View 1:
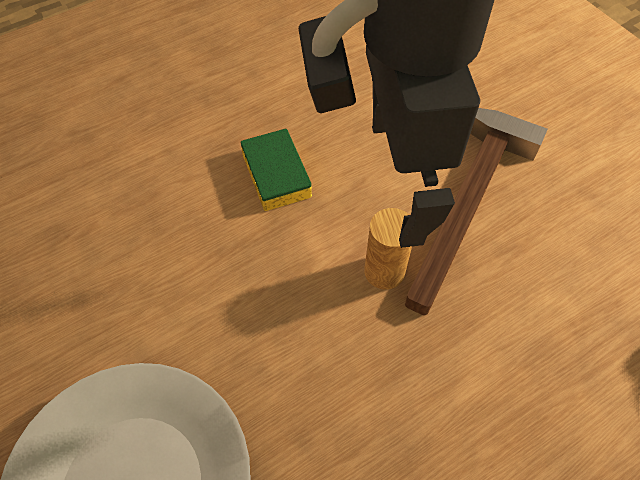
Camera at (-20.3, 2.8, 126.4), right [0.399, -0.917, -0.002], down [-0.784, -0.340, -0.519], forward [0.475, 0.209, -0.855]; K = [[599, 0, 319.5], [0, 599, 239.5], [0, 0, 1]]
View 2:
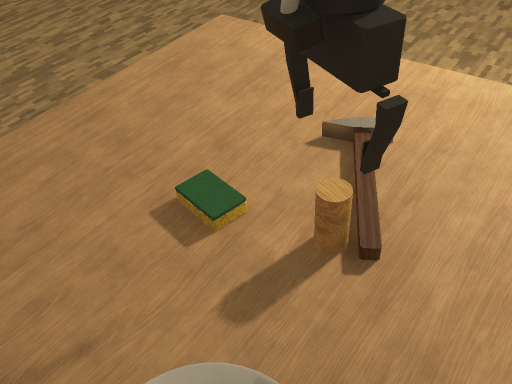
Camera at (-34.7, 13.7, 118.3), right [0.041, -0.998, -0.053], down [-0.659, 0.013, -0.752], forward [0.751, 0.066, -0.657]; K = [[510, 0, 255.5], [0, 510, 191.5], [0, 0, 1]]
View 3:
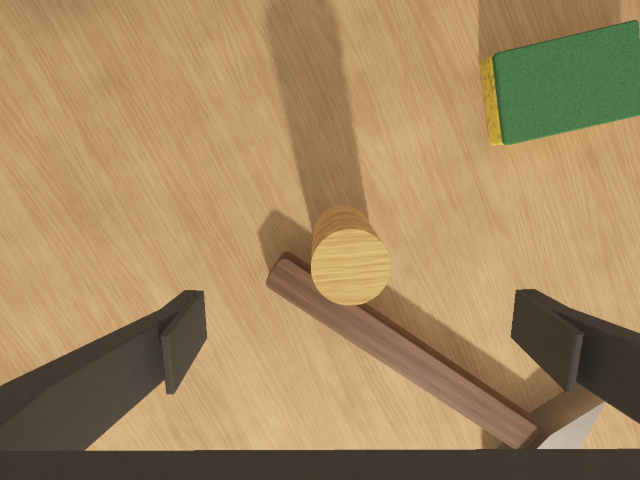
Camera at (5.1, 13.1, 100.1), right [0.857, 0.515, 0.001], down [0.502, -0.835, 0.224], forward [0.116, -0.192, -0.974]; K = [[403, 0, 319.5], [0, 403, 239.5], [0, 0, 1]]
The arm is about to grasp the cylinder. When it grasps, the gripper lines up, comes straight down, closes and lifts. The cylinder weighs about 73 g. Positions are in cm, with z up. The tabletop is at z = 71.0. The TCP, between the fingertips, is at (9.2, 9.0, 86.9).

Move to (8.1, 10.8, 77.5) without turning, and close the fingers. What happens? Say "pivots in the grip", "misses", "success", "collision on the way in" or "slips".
slips

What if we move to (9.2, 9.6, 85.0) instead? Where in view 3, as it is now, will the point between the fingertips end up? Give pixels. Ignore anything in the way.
(363, 281)

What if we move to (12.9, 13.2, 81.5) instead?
(461, 233)
